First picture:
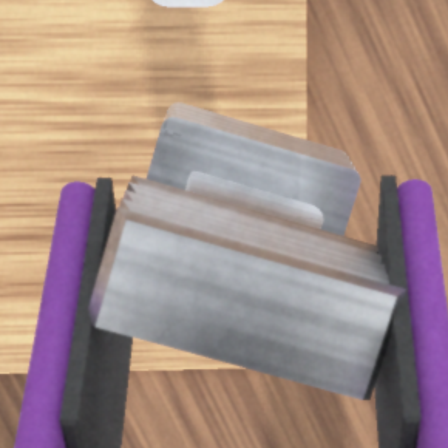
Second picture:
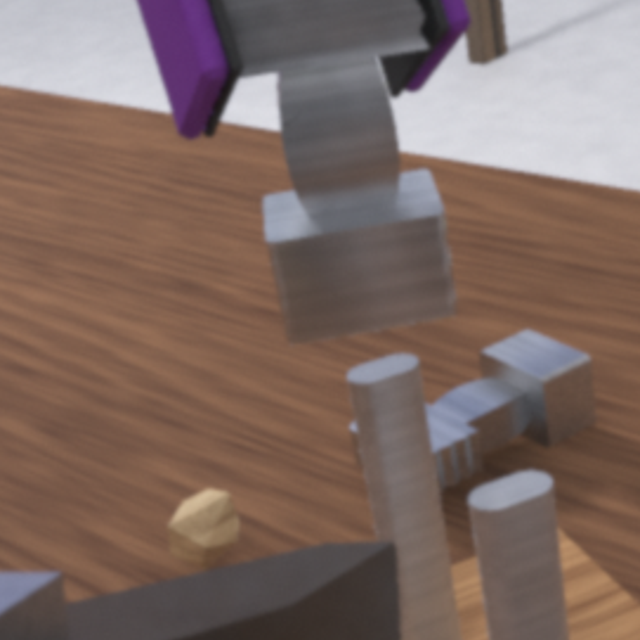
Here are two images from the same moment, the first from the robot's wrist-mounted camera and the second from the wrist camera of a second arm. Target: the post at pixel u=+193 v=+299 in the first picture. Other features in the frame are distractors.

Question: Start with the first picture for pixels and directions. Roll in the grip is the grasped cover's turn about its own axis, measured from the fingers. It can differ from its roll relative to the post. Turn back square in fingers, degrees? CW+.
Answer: -17°

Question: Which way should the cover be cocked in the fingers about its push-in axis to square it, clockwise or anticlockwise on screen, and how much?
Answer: anticlockwise, 17°

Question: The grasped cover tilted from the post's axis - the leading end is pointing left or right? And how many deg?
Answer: 0 degrees

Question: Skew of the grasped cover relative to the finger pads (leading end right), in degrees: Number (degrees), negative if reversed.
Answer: -2

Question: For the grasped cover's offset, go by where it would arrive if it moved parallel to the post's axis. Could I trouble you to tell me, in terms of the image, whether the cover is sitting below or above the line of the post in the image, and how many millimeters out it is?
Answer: Above, 17.8 mm

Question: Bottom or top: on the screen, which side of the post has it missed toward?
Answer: top

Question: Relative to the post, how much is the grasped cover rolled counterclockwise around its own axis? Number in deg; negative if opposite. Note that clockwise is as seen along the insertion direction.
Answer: -17

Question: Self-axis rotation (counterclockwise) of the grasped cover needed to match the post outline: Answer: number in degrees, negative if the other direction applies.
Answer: 17
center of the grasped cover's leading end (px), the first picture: (240, 195)
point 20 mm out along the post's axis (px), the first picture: (189, 344)
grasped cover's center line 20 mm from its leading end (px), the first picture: (242, 231)
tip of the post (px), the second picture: (382, 368)
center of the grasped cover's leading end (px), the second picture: (368, 305)
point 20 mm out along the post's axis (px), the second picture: (361, 242)
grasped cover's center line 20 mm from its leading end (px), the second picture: (342, 157)
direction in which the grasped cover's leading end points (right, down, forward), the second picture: [0.12, 0.84, 0.53]
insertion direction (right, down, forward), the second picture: [0.12, 0.84, 0.53]
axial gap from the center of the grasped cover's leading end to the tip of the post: 18.6 mm
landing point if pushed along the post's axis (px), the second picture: (389, 428)
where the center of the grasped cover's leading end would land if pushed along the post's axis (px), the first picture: (239, 169)
